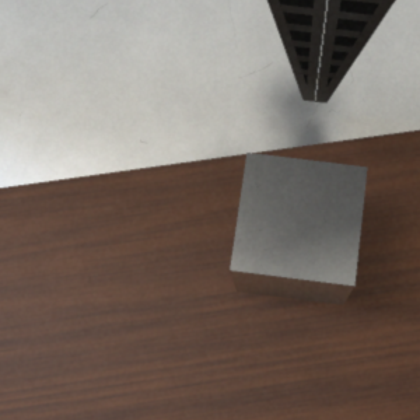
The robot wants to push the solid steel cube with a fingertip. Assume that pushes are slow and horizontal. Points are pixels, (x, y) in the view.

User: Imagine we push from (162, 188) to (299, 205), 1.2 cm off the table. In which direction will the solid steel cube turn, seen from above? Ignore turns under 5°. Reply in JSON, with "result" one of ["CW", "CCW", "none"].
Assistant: {"result": "CW"}
